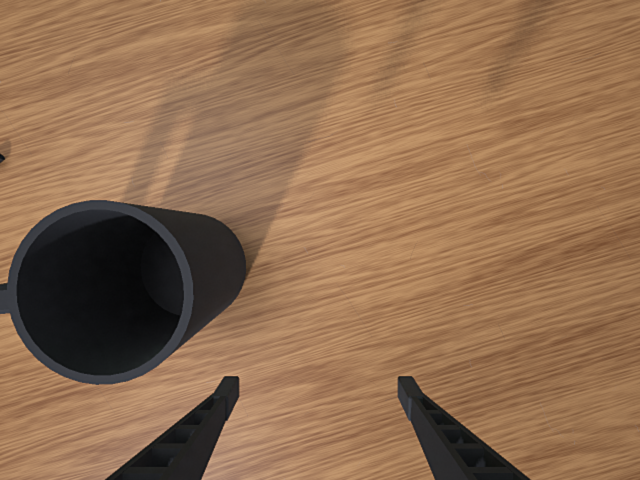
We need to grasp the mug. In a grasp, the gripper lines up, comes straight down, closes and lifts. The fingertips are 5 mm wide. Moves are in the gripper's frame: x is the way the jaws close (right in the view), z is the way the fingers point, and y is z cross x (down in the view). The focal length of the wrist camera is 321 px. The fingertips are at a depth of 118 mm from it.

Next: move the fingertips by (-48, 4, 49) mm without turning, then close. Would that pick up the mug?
No.

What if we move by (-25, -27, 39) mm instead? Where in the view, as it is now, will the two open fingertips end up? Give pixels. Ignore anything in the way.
(208, 292) and (327, 292)

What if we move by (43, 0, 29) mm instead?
(349, 355) and (475, 355)

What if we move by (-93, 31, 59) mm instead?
(97, 390) and (203, 390)
